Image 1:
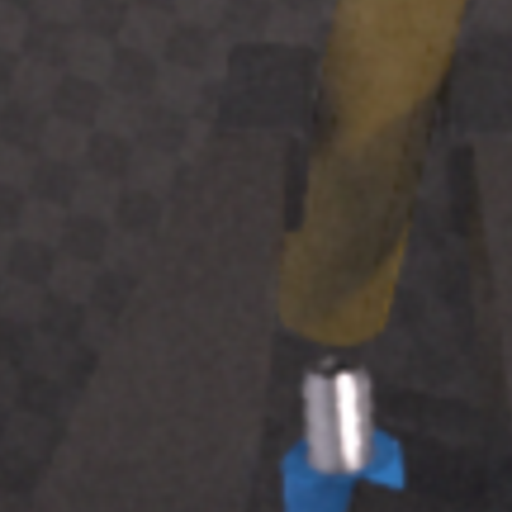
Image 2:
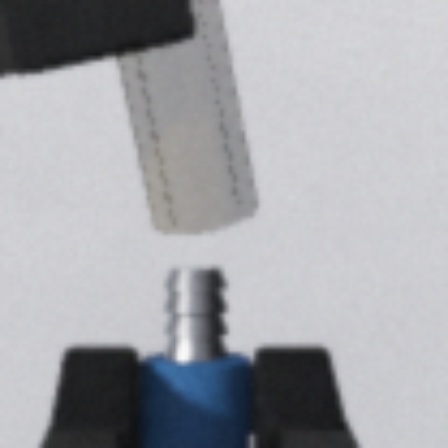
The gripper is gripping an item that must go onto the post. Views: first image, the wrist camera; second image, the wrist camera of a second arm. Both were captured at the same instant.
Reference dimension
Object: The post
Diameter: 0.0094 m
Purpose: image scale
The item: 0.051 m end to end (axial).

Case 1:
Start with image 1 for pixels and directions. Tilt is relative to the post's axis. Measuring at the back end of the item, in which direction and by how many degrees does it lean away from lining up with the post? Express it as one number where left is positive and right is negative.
-15°
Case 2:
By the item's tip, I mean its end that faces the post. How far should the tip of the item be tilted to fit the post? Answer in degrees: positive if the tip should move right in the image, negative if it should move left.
+15°
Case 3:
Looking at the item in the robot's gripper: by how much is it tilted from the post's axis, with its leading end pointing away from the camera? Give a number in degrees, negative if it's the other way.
13
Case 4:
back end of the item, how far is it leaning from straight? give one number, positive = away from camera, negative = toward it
-13°
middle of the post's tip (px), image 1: [334, 365]
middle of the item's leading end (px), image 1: [329, 309]
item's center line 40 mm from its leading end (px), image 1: [391, 42]
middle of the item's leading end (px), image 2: [206, 216]
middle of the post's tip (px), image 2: [195, 267]
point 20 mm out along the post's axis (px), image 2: [194, 125]
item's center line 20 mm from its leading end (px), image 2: [178, 79]
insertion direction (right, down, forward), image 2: [0.01, 1.00, 0.00]
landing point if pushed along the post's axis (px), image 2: [206, 267]
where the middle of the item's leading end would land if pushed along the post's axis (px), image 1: [333, 359]
